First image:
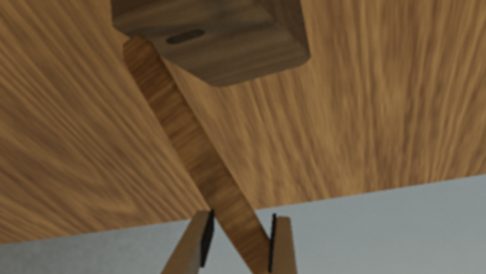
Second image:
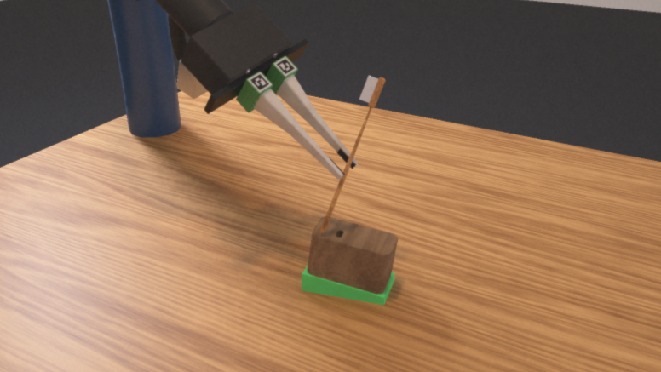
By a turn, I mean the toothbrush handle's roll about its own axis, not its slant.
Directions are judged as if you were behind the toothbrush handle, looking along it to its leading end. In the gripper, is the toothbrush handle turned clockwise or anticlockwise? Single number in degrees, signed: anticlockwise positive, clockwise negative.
+19
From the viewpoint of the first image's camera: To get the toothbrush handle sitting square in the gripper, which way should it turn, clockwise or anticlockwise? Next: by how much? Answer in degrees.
clockwise, 19°
